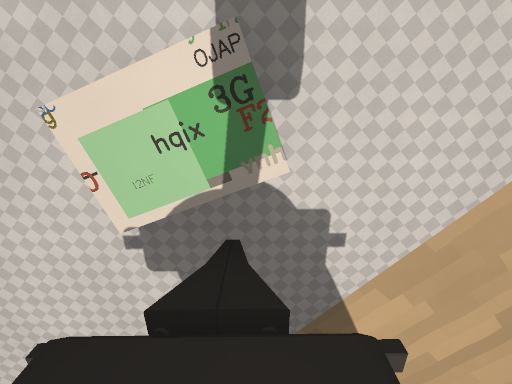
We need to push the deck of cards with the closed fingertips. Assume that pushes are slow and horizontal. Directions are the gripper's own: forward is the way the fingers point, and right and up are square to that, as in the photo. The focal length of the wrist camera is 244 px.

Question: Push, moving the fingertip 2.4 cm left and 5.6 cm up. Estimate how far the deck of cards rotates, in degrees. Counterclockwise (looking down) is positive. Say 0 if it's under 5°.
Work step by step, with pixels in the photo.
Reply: The push goes from (233, 250) to (181, 155).
In the photo, it goes mostly up.
The center of mass is at (175, 138).
The push's line passes through the center of mass.
Pushing up, through the center of mass, slides it with almost no turn.
Answer: 0

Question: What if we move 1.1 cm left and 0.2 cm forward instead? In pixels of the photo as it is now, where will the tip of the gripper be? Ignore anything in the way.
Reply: (214, 249)

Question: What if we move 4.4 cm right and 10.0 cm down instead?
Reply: (299, 365)

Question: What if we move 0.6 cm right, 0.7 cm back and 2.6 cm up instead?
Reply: (241, 215)

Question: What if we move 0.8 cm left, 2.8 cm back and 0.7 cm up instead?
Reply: (211, 274)
